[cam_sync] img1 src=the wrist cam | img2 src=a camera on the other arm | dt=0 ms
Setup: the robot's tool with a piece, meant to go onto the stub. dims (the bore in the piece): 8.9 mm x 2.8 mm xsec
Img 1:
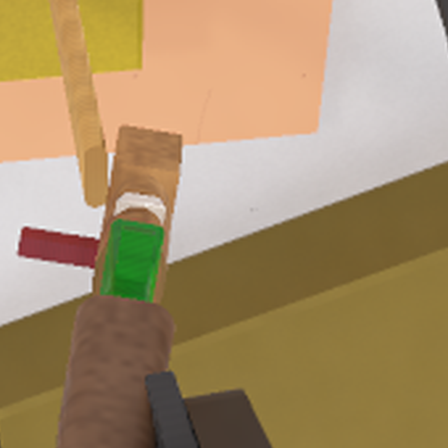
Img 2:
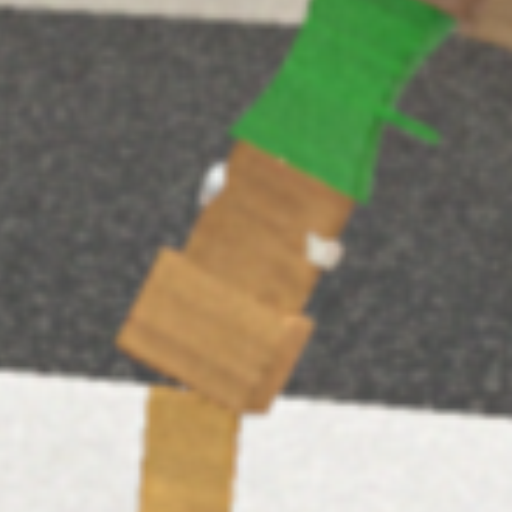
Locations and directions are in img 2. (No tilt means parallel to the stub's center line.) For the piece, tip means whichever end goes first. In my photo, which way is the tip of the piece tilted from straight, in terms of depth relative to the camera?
Toward the camera
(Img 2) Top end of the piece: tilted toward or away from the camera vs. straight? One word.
away
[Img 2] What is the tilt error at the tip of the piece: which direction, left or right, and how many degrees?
Left, 20.9°
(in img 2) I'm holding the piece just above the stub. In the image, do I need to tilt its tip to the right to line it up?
Yes
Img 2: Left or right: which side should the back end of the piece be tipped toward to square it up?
Left
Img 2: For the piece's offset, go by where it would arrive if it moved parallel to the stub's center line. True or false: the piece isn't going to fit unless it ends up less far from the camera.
False
